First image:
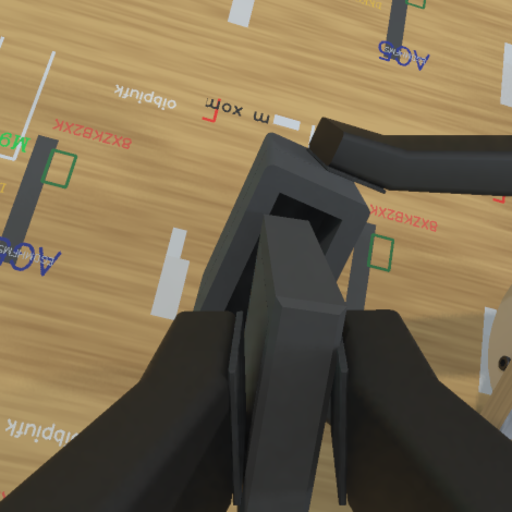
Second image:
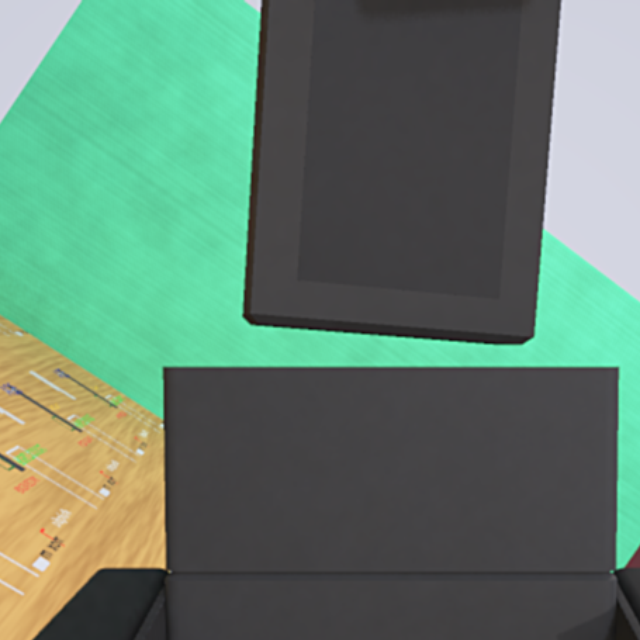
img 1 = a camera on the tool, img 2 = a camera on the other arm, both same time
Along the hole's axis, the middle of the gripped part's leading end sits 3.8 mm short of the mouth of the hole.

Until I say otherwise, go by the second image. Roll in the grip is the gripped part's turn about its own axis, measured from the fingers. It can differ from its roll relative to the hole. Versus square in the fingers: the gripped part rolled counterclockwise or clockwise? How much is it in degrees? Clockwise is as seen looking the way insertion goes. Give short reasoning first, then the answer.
Across its tip, its midline runs from (254, 324) to (510, 345)
Square in the fingers, that would run from (259, 324) to (500, 345)
So it's rolled about 10° clockwise
Final answer: Clockwise, 10°

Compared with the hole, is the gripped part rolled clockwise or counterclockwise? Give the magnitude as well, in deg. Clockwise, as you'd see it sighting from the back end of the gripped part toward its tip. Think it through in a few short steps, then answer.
Across its tip, its midline runs from (254, 324) to (510, 345)
Matched to the hole, that would run from (255, 326) to (519, 344)
So it's rolled about 15° counterclockwise
Final answer: Counterclockwise, 15°

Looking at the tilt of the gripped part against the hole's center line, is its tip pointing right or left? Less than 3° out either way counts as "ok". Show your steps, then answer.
Tip at (387, 335)
30 mm back along its center line: (405, 75)
If it were straight, that would be at (387, 75)
The difference has a component of 18.2 px right
At about 8.64 px/mm, that's 18.2 / 8.64 = 2.1 mm
Its back end leans asin(2.1 / 30) = 4° that way, so its tip points left
Final answer: Left
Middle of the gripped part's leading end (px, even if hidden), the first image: (273, 291)
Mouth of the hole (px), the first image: (274, 283)
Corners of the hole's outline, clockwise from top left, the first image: (279, 192), (342, 219), (268, 369), (208, 344)
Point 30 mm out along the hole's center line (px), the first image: (275, 344)
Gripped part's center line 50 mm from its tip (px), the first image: (288, 400)
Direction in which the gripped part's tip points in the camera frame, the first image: [-0.04, -0.16, 0.99]
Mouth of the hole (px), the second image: (391, 367)
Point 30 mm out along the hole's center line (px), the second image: (391, 108)
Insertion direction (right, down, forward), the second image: [0.00, 1.00, 0.05]
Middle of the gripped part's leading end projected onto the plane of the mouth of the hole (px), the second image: (387, 367)
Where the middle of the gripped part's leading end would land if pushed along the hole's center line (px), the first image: (273, 285)
